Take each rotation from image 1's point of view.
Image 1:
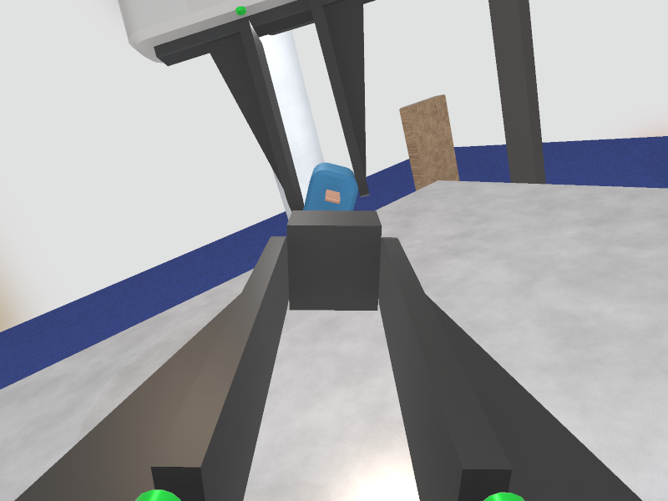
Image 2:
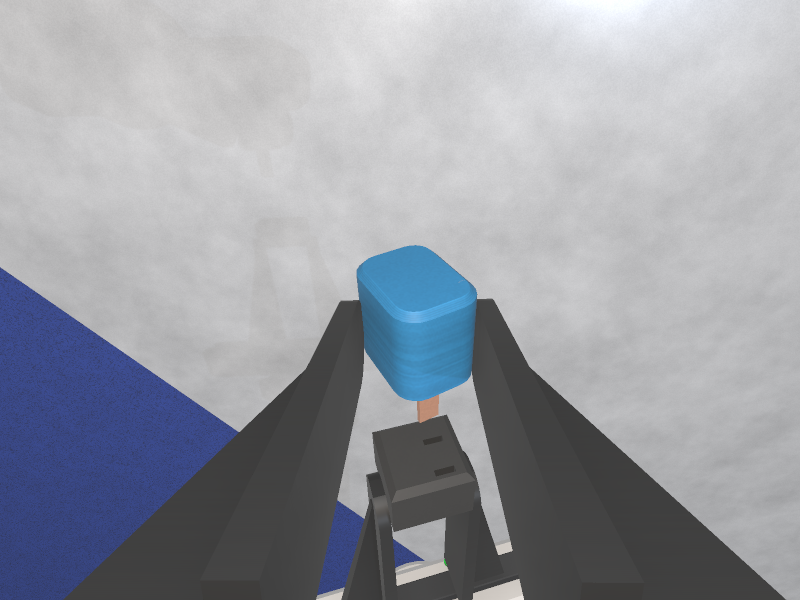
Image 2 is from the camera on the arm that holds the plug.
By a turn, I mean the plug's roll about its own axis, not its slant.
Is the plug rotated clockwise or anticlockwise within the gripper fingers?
clockwise

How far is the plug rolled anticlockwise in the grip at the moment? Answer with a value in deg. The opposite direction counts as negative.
-29
